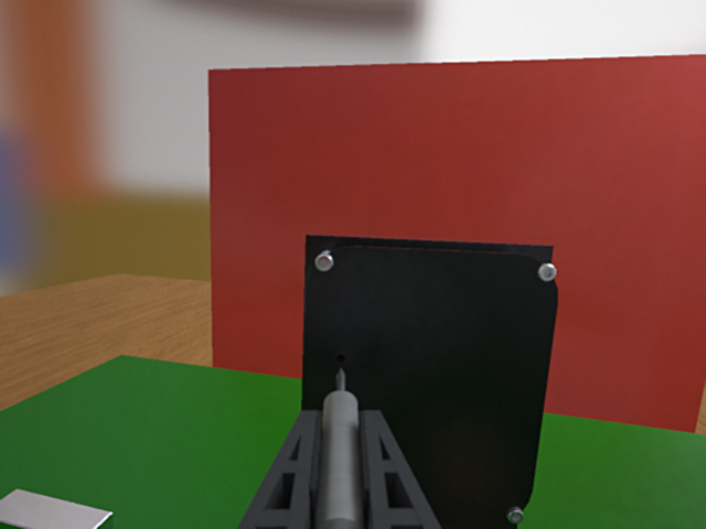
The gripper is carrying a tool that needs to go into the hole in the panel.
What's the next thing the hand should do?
Tilt the tool's back end 3° to the left and 9° nearer to the camera, pivoting on its tip. Move the tool 3.5 mm nearer to the camera. Then slide it straight in.

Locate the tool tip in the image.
(341, 368)

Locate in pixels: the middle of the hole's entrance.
(340, 358)

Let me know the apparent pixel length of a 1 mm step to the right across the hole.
3.0

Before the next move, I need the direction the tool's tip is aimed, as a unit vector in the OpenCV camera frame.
[-0.03, -0.31, 0.95]

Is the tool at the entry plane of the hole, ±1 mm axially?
yes

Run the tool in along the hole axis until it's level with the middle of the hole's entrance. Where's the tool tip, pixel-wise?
(341, 368)
